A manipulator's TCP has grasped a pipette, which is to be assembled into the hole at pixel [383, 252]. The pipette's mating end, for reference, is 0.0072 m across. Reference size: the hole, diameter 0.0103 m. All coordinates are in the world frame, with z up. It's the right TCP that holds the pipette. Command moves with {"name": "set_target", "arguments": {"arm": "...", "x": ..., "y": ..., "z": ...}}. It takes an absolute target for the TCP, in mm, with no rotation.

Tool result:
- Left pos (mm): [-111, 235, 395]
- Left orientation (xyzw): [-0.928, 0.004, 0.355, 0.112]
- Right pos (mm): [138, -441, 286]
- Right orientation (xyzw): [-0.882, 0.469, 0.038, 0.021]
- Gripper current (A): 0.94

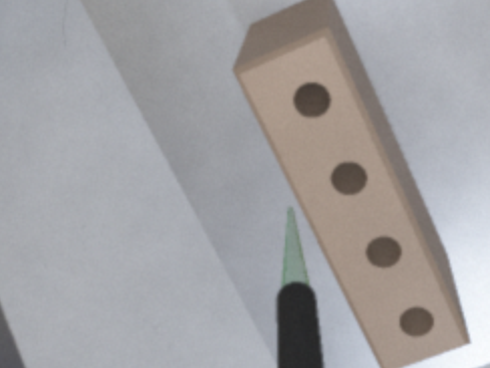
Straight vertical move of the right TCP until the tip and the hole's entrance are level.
{"name": "set_target", "arguments": {"arm": "right", "x": 138, "y": -441, "z": 283}}
